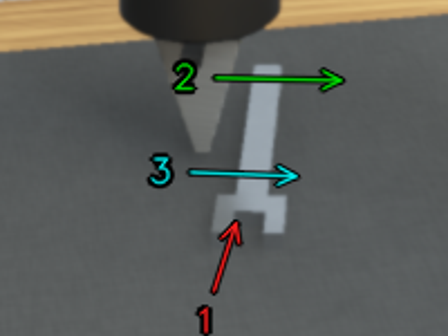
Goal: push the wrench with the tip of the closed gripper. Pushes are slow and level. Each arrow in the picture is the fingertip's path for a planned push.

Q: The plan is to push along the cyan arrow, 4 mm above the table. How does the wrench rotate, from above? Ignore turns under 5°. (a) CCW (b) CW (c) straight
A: a

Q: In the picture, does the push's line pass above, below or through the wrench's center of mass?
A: Below it

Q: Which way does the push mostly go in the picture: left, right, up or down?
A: right

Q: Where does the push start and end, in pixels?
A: From (190, 172) to (295, 176)
